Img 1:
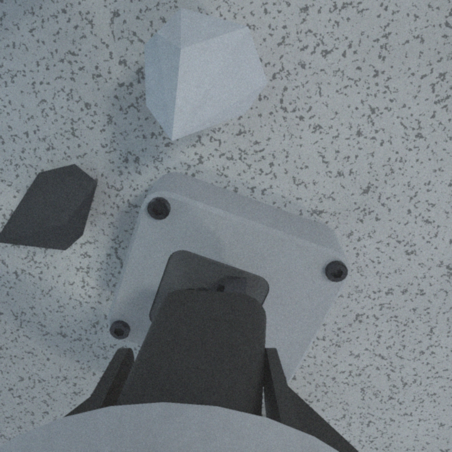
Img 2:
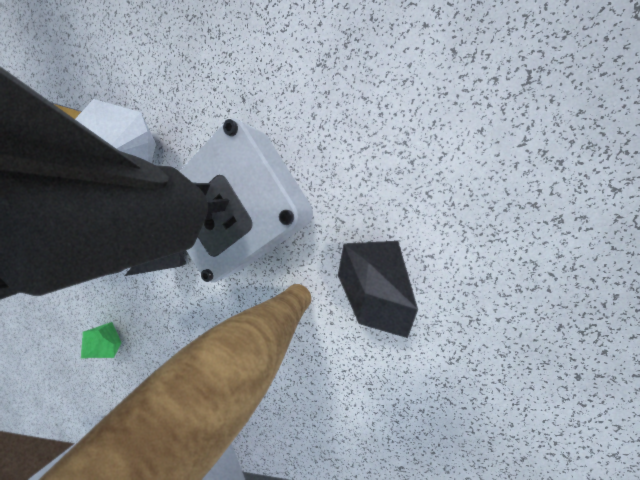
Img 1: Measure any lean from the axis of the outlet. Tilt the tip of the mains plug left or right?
Left
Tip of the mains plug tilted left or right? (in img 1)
Right
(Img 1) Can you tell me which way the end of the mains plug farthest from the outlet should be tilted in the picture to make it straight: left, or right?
Right
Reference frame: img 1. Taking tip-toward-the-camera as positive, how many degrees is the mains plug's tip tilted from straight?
2 degrees
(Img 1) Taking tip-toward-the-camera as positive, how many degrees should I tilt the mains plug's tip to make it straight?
-2 degrees
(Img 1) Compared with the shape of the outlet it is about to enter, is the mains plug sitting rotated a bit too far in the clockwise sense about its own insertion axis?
No
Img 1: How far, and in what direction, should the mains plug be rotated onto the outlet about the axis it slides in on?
20 degrees clockwise
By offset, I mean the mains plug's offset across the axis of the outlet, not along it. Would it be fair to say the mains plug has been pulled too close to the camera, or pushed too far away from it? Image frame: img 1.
pulled
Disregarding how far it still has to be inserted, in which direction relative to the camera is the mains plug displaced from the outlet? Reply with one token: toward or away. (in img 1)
toward
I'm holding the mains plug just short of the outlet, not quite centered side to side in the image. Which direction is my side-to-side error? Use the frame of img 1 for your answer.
Rightward.
